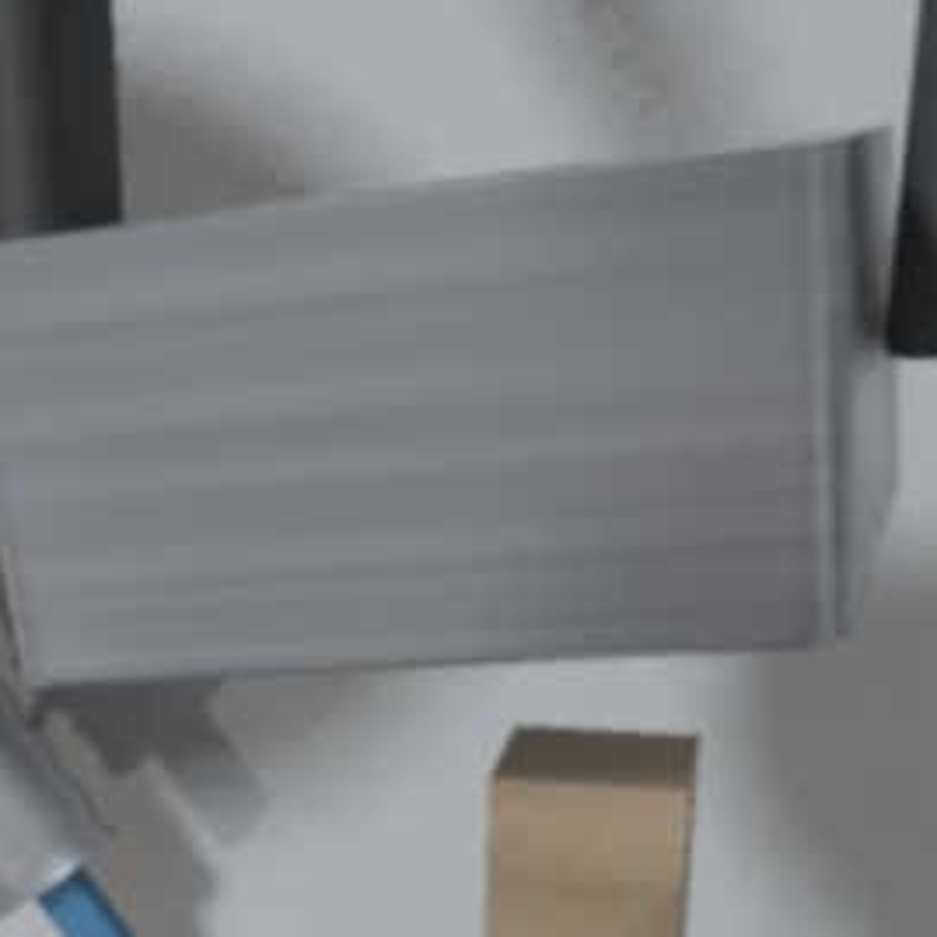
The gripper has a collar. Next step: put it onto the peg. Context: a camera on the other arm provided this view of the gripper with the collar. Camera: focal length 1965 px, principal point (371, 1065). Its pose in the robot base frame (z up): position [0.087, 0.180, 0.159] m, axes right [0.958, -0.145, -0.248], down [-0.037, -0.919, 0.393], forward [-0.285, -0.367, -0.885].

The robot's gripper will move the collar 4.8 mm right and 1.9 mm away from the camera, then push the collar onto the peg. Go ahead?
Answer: Not yet. Tilt the collar's tail end 7° right, pivoting on its leading end. Turn it 5° counterclockwise, as seen from its tail end. Then make that move, and guide it straight on.

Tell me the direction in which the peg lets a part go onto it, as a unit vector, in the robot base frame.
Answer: [-0.16, -0.99, -0.03]

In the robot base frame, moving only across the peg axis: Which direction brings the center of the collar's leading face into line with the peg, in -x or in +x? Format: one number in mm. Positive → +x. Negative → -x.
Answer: 4.4

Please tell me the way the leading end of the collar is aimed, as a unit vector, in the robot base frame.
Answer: [-0.04, -1.00, -0.04]

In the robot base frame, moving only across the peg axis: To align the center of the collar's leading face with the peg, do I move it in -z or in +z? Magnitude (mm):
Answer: 2.7 mm -z

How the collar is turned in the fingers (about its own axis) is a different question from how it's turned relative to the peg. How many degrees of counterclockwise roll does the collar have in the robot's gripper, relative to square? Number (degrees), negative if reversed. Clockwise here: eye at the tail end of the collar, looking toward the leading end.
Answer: -5

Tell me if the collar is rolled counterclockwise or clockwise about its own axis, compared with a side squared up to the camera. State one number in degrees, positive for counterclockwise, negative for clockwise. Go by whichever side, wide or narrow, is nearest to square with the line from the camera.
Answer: -14
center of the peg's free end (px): (598, 755)
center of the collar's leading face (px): (501, 577)
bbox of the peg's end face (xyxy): [488, 724, 700, 790]
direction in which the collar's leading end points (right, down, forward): [0.12, 0.90, 0.41]
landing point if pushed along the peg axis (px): (496, 764)
